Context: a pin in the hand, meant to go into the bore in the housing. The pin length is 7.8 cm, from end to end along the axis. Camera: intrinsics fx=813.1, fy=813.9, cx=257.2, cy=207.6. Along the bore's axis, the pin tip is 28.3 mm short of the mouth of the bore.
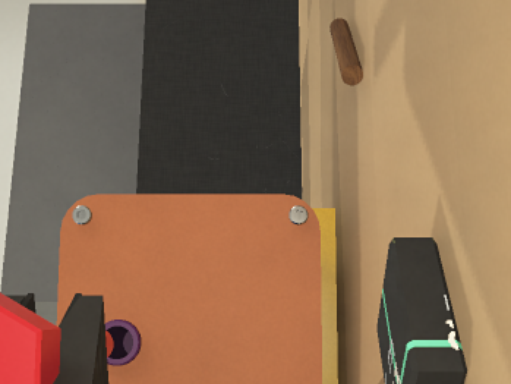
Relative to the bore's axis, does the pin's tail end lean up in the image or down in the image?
Down
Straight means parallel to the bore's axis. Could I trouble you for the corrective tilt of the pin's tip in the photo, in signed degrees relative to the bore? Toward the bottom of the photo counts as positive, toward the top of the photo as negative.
+2°
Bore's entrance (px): [116, 342]
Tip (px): [97, 344]
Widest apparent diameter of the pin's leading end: 33 px
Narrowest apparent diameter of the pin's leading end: 32 px
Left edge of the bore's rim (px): [100, 342]
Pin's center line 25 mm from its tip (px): [69, 350]
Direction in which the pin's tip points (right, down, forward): [0.00, 0.12, 0.99]
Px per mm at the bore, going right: 4.1
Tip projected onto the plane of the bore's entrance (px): [119, 344]
